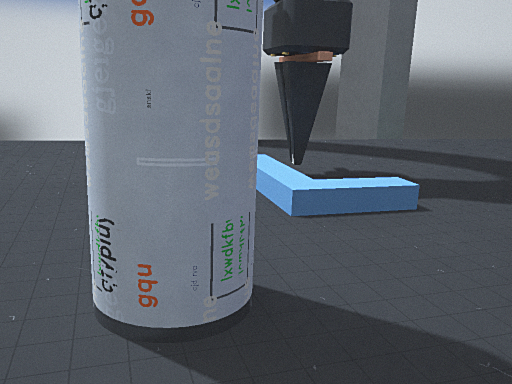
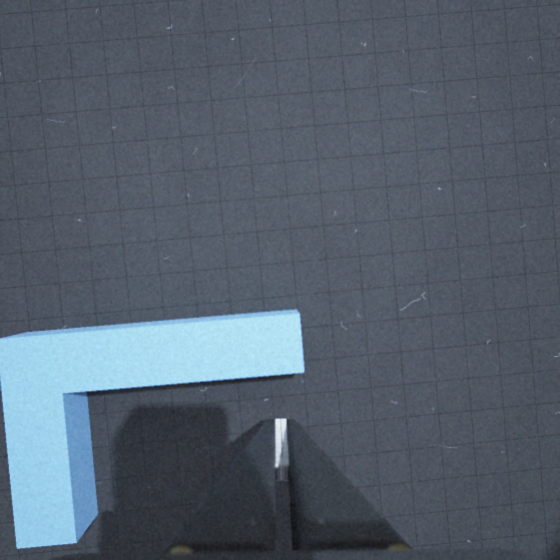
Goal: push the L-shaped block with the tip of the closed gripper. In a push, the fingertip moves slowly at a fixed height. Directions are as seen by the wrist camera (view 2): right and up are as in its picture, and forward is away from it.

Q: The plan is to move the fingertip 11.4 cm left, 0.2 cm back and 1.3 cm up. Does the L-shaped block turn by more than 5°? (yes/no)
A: yes

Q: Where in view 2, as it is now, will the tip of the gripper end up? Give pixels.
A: (6, 394)

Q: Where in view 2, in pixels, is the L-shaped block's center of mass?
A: (123, 387)

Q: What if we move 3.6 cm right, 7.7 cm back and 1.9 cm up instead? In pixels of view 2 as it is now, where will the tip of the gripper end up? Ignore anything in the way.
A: (482, 517)
